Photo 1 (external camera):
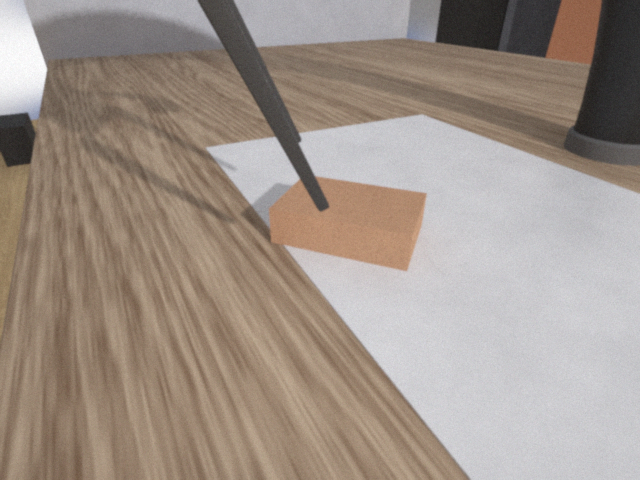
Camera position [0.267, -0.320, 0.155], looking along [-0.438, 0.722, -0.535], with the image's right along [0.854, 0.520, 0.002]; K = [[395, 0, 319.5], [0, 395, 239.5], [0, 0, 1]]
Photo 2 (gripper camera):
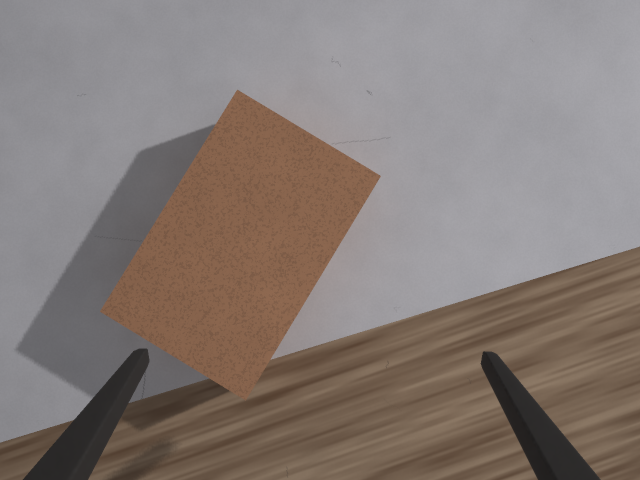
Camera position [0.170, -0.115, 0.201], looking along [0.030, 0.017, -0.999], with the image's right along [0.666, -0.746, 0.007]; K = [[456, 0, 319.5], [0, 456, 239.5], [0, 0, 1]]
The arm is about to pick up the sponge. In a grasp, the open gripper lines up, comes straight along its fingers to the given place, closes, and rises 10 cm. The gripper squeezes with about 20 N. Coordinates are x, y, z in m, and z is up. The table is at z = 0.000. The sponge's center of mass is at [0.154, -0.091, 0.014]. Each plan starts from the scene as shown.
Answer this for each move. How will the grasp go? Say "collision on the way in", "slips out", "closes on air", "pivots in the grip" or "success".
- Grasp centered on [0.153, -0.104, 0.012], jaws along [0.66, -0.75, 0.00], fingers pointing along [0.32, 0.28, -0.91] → collision on the way in
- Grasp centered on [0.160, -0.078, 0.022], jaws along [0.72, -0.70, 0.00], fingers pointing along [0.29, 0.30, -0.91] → collision on the way in
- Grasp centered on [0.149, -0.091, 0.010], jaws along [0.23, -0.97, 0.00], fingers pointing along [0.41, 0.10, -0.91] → success
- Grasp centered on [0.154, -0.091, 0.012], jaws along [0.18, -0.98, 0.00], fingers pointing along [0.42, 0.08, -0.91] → success
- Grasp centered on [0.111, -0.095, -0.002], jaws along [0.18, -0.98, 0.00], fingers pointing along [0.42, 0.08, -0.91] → collision on the way in
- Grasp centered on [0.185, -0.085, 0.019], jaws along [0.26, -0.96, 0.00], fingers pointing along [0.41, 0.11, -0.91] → success
